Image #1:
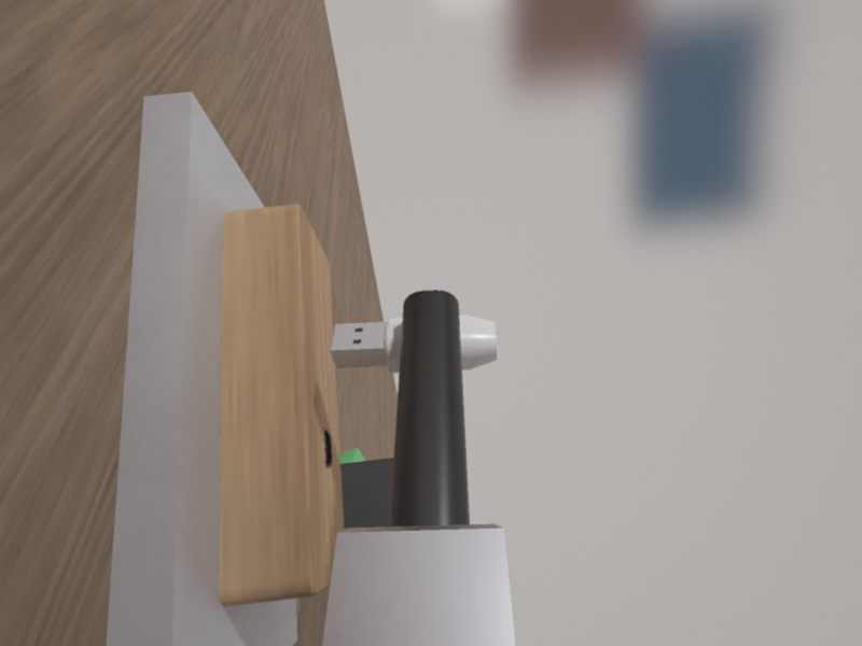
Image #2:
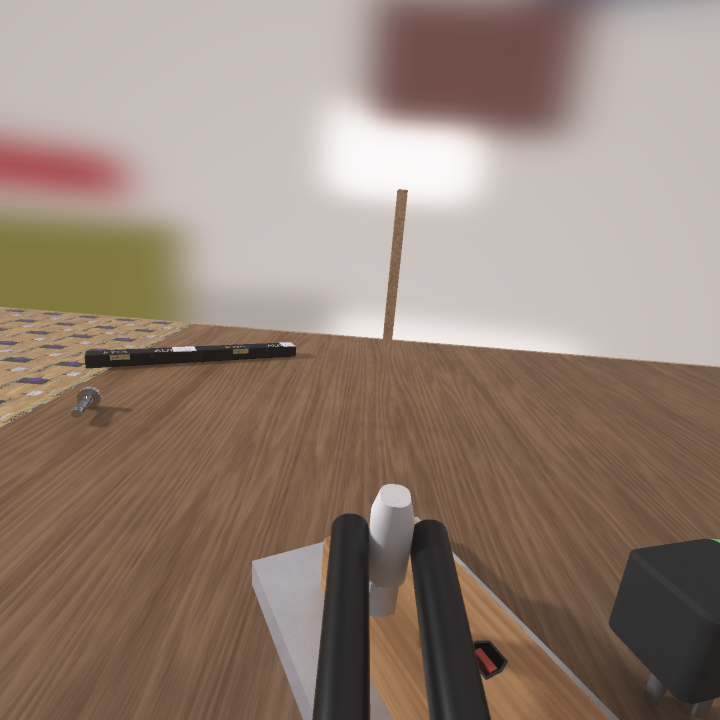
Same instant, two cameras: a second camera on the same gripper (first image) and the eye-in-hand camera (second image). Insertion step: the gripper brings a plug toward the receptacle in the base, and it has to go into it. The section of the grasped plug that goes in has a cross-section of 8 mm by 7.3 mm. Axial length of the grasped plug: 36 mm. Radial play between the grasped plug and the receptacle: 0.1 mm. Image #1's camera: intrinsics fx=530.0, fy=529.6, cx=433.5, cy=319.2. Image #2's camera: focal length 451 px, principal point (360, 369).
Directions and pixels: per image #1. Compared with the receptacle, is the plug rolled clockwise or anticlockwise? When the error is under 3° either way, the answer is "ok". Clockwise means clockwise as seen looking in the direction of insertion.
clockwise
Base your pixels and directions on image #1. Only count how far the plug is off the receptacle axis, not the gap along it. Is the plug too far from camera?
No
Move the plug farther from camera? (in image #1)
Yes
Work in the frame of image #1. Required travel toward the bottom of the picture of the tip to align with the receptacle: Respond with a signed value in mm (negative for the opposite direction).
23.2
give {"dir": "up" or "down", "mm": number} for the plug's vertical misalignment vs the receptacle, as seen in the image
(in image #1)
{"dir": "up", "mm": 23.2}
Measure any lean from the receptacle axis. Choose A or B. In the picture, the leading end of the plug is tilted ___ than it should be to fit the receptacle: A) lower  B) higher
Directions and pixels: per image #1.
B
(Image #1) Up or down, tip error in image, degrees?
Up 4°
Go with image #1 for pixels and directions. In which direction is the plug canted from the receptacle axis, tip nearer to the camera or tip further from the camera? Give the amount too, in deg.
3° further
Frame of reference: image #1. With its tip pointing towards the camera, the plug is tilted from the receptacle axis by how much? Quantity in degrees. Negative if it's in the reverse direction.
-3
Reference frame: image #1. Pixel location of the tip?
(335, 348)
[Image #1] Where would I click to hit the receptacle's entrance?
(328, 448)
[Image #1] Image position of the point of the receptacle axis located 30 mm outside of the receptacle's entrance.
(447, 434)
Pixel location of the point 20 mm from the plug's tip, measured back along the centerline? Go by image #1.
(424, 344)
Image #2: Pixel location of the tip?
(380, 604)
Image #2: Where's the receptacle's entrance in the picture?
(485, 657)
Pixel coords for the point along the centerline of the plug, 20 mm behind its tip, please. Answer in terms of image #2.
(388, 546)
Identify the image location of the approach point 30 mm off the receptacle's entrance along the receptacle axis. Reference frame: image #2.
(506, 560)
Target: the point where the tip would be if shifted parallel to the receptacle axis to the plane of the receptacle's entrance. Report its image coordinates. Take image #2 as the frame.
(377, 624)
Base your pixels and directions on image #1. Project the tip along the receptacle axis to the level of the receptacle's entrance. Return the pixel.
(304, 351)
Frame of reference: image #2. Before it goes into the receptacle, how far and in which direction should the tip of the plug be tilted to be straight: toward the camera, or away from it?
5° toward the camera
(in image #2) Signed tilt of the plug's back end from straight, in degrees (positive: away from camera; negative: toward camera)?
-5°
